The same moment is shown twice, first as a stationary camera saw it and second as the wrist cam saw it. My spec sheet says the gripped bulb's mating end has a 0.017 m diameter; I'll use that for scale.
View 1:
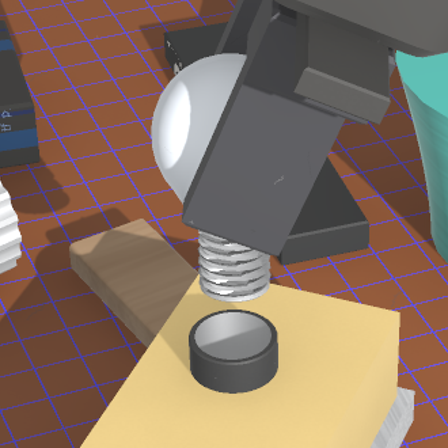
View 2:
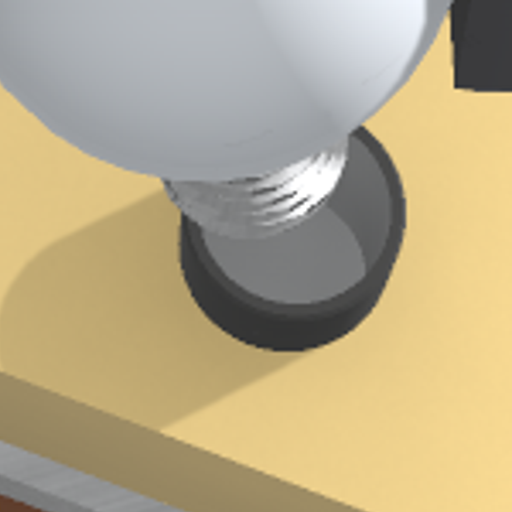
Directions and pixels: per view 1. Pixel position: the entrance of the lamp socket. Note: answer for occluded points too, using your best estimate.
[233, 335]
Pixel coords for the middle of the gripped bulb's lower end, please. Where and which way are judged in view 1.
[234, 286]
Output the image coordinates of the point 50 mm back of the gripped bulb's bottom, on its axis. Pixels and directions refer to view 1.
[230, 85]
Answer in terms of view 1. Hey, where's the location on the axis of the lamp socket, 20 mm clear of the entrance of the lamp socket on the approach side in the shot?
[230, 267]
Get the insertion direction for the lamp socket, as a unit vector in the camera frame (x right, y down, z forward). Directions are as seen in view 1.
[-0.01, 0.74, 0.68]
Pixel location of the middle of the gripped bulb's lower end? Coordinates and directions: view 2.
[252, 149]
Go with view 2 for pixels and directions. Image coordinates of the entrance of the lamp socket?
[294, 208]
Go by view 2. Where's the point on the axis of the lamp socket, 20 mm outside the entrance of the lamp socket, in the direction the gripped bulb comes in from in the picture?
[318, 108]
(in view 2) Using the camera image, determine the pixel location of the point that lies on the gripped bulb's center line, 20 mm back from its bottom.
[230, 32]
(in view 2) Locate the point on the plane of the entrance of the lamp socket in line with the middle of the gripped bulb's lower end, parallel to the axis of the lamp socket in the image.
[244, 201]
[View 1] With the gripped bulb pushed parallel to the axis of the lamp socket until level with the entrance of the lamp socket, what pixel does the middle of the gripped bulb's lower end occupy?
[236, 323]
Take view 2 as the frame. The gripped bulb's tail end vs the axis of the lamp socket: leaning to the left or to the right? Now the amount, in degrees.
Left, 9°
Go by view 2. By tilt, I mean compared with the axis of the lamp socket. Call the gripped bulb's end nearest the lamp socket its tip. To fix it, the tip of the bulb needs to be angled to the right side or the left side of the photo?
It needs to be angled to the left side.
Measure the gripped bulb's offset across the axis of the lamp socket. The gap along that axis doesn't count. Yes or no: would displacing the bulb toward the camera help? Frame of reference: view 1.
Yes
